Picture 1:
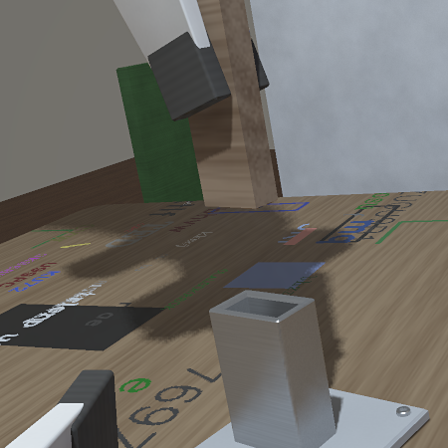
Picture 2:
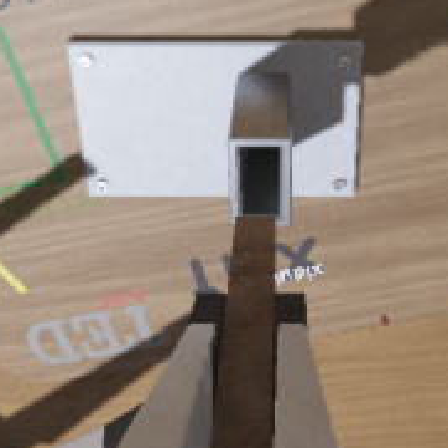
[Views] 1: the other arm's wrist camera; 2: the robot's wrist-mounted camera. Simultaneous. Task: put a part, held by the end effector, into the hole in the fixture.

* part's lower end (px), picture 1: [241, 204]
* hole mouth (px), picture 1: [261, 304]
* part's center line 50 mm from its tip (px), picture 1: [208, 24]
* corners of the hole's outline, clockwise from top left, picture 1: [221, 307], [246, 293], [301, 301], [276, 315]
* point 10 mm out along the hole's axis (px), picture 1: [255, 271]
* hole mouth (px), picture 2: [260, 183]
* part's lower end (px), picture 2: [256, 250]
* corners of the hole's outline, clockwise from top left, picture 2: [238, 149], [279, 149], [280, 217], [241, 217]
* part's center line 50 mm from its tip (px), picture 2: [245, 428]
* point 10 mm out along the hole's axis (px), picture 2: [258, 204]
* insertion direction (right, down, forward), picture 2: [0.00, -0.46, 0.89]
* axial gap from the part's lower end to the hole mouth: 30 mm
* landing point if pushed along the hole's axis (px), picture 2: [260, 181]
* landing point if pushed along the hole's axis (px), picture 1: [259, 303]
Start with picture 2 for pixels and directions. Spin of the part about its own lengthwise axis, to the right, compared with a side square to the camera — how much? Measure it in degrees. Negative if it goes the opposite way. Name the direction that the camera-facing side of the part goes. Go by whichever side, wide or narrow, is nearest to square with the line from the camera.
-4
